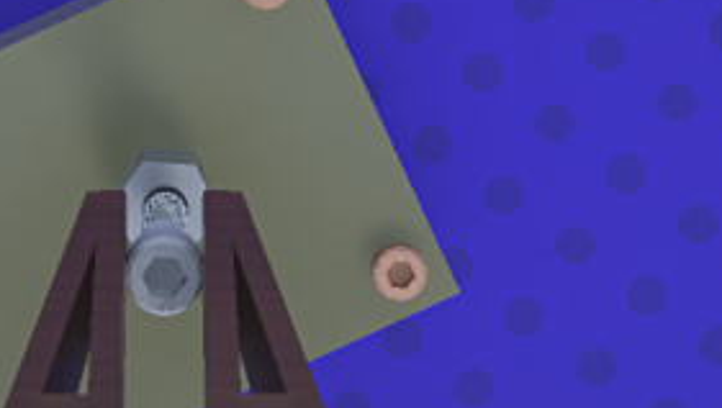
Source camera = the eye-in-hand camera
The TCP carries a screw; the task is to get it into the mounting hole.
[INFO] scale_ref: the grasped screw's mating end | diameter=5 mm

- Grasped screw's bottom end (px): (164, 213)
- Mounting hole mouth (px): (165, 208)
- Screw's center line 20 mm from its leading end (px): (164, 271)
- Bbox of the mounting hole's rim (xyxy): [142, 185, 188, 231]
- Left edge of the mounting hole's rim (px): (142, 208)
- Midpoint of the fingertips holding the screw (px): (164, 224)
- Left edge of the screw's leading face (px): (143, 213)
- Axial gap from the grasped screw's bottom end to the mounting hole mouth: 2.0 mm
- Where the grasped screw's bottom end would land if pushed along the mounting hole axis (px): (164, 208)
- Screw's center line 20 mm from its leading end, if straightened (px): (164, 271)
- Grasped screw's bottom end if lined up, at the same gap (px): (165, 213)
